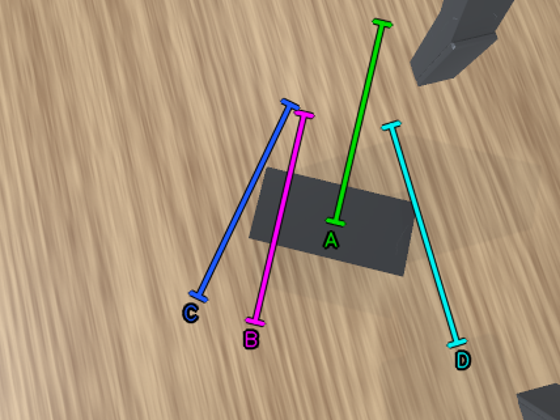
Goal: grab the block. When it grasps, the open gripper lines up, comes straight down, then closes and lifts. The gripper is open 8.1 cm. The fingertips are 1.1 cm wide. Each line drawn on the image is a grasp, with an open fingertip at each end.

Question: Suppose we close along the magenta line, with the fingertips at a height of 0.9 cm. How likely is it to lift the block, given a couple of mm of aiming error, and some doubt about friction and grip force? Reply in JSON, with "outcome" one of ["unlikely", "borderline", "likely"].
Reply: {"outcome": "likely"}
